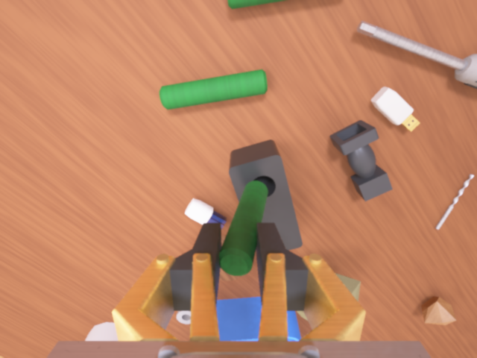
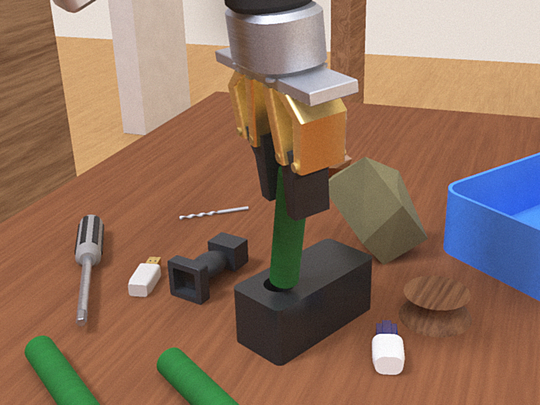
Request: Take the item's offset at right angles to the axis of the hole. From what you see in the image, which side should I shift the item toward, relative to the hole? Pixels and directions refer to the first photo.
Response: The right
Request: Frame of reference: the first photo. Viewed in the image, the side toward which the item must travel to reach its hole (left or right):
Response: Right
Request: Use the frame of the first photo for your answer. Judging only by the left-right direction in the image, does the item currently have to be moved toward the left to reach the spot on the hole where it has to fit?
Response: No
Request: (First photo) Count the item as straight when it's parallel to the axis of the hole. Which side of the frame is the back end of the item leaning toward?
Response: Left
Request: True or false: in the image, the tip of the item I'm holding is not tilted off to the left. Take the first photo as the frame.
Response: True
